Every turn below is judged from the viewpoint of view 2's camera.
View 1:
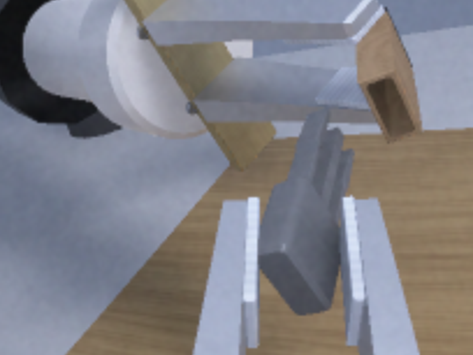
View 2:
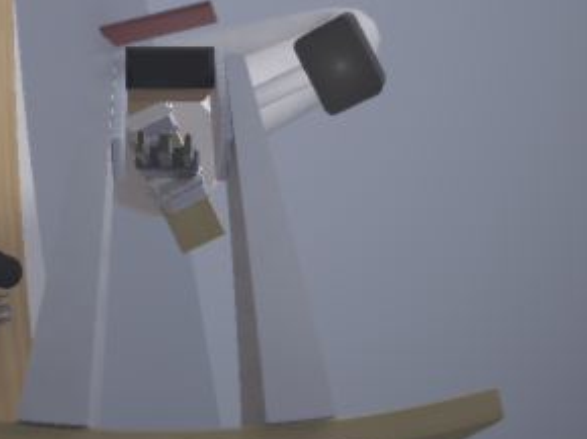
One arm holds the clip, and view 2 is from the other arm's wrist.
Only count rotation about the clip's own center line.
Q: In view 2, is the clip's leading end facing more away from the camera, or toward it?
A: Toward
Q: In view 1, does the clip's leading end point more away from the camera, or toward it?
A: Away
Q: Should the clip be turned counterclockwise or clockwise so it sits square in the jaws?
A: Counterclockwise
